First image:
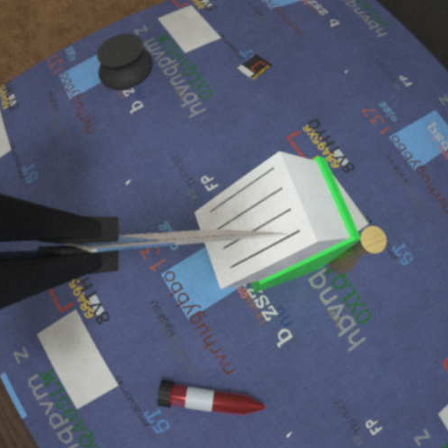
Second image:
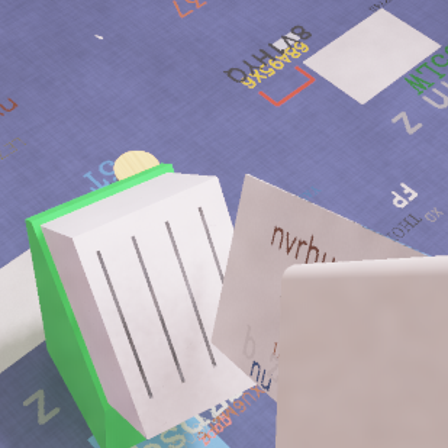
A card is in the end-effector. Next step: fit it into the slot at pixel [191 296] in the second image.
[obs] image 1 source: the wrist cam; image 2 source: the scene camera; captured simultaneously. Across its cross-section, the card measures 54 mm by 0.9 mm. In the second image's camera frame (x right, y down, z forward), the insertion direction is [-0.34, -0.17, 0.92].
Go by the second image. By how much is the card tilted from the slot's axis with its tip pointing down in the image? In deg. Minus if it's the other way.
-9
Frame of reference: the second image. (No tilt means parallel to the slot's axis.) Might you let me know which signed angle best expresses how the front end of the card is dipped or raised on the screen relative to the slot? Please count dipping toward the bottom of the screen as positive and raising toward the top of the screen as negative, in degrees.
-9°
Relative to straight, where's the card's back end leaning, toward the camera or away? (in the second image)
It's leaning away from the camera.
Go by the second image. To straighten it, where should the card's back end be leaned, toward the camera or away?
It should be leaned toward the camera.
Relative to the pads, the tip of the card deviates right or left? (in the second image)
left
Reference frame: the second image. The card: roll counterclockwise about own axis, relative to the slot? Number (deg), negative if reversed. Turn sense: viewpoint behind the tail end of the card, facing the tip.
-26
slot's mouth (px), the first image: (254, 230)
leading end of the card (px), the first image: (248, 231)
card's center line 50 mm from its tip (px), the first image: (156, 238)
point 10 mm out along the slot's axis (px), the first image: (243, 230)
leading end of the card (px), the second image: (228, 260)
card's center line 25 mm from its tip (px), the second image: (269, 288)
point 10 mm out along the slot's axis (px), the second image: (204, 301)
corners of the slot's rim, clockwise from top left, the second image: (165, 224), (169, 223), (216, 363), (212, 365)
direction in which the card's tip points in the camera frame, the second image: [-0.34, -0.35, 0.87]
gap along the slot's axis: 24 mm
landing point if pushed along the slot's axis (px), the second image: (195, 251)
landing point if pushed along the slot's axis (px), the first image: (276, 230)
